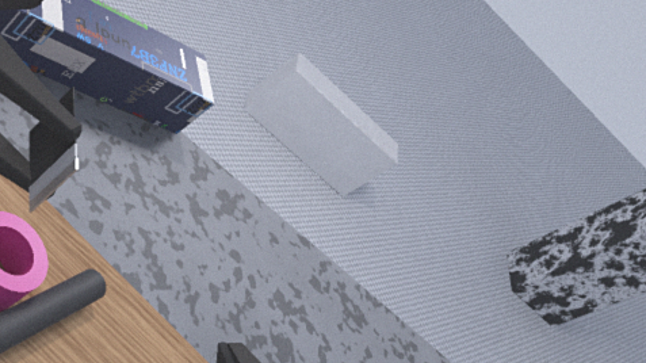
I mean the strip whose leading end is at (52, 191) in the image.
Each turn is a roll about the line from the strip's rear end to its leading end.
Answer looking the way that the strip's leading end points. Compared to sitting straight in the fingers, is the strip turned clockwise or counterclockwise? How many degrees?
17° counterclockwise
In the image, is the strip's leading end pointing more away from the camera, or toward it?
toward
